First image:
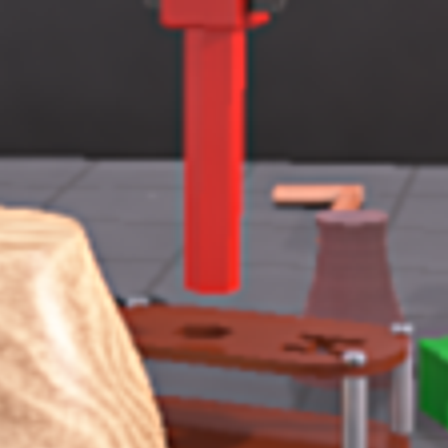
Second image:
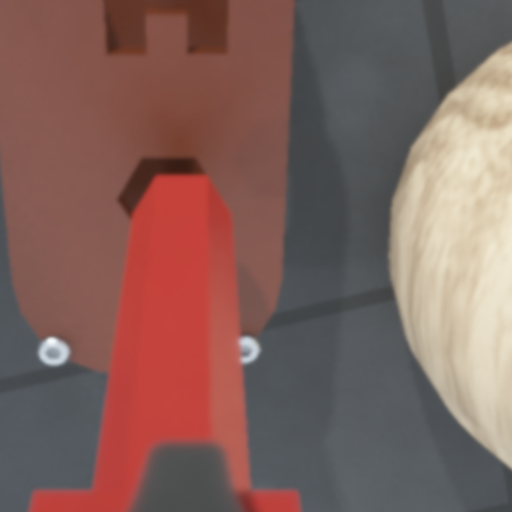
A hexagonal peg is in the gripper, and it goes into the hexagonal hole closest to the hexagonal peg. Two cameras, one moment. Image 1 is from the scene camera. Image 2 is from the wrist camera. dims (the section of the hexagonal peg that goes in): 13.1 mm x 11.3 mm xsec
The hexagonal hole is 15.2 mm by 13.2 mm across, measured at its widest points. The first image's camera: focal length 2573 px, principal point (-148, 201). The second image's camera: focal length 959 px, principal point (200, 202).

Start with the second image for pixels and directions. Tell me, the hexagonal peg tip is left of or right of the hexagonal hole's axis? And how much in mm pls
Right, 1.8 mm
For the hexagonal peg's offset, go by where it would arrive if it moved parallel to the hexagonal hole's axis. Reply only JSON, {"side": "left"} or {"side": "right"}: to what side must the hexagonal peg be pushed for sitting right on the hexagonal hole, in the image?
{"side": "left"}
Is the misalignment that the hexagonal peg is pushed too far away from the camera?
No
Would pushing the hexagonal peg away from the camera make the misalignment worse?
No
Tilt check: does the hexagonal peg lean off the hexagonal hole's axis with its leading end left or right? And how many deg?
Right, 1°
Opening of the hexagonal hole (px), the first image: (202, 331)
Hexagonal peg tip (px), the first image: (211, 288)
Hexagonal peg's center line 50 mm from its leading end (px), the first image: (214, 74)
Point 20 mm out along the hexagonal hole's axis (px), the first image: (202, 248)
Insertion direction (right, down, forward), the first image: [0.03, 0.98, 0.19]
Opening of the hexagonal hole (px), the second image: (169, 199)
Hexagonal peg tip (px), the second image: (182, 214)
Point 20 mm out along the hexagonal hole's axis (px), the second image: (168, 269)
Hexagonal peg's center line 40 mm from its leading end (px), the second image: (174, 401)
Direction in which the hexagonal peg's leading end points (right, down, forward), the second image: [0.00, -0.43, 0.90]
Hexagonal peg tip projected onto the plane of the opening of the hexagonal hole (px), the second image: (181, 179)
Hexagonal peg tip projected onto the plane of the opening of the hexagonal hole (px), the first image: (212, 335)
